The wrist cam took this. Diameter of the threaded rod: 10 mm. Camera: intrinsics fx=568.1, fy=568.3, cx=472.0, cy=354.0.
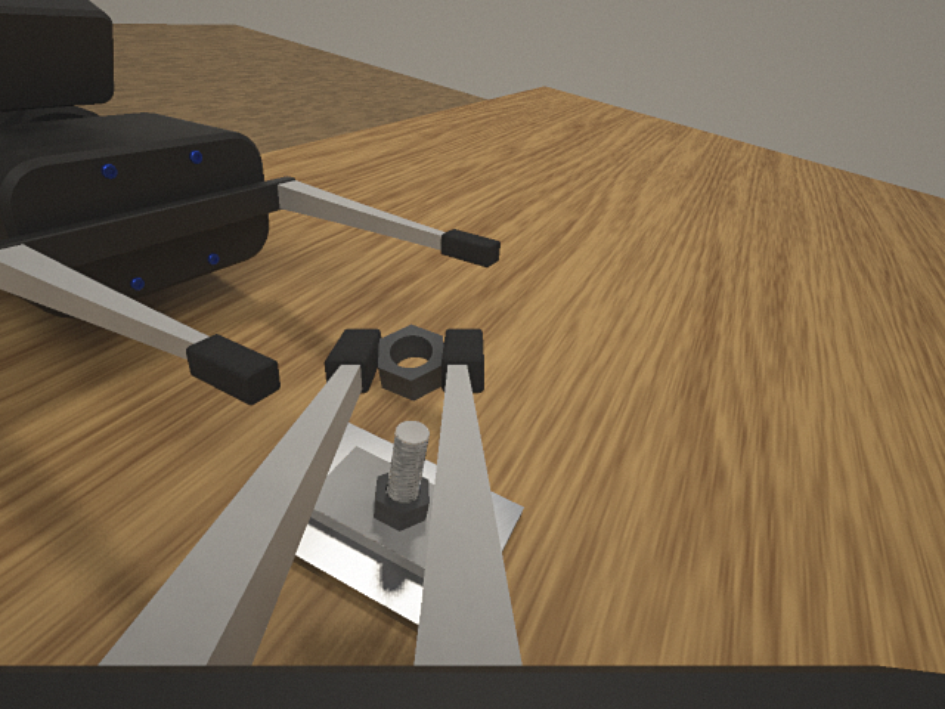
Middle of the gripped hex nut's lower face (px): (413, 372)
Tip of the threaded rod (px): (412, 431)
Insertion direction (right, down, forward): [-0.18, 0.81, 0.56]
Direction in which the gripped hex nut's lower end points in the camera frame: [0.00, 0.65, 0.76]
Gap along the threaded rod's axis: 21.5 mm
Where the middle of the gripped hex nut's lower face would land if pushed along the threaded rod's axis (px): (404, 433)
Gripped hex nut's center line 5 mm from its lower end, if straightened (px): (416, 357)
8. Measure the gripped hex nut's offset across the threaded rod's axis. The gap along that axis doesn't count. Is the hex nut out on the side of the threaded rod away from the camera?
No
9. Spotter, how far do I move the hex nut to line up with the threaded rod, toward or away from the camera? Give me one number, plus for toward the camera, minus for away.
-1.4 mm
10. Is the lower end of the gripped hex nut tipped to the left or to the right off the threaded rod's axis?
Right
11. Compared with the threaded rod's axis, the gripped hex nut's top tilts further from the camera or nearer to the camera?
Nearer
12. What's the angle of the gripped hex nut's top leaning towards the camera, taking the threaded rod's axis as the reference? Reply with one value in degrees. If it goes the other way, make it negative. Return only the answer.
15
